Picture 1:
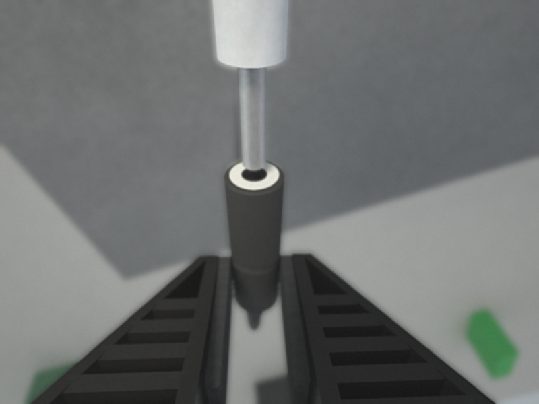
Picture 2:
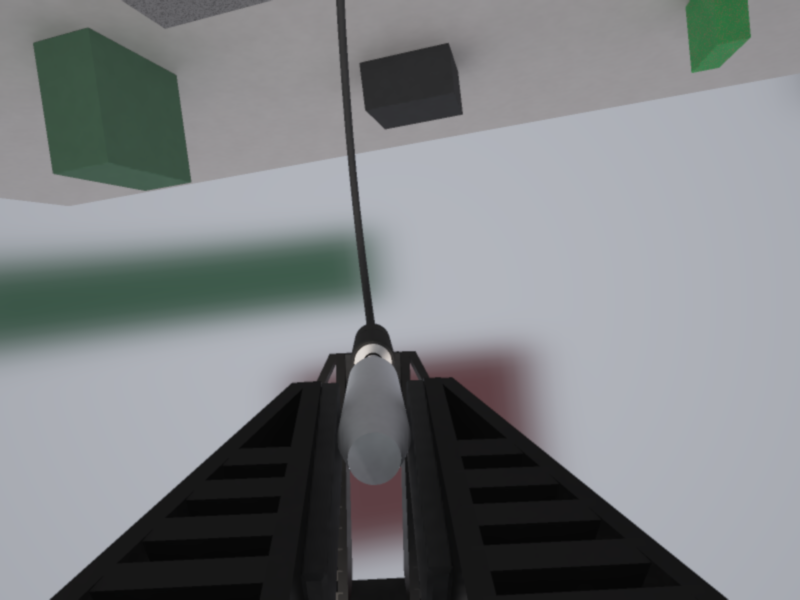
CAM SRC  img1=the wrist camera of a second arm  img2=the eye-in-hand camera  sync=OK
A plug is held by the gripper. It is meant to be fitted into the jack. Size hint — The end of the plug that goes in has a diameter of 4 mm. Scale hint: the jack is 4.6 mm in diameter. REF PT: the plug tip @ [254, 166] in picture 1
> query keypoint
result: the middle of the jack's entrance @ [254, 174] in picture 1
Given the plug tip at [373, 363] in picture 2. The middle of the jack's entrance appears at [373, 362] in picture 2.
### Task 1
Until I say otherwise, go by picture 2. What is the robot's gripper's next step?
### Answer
It's lined up and straight, so guide it straight in.
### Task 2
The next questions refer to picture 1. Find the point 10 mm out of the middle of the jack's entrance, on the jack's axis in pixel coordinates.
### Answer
[253, 121]
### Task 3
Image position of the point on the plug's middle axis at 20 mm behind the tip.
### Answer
[251, 40]
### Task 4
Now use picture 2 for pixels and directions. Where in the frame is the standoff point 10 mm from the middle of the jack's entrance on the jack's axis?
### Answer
[373, 371]
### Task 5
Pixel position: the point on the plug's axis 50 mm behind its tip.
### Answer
[374, 434]
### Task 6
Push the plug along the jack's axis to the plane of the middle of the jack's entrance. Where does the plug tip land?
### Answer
[373, 361]
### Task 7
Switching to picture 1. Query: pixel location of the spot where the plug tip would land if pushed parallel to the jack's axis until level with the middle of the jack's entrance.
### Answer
[254, 174]
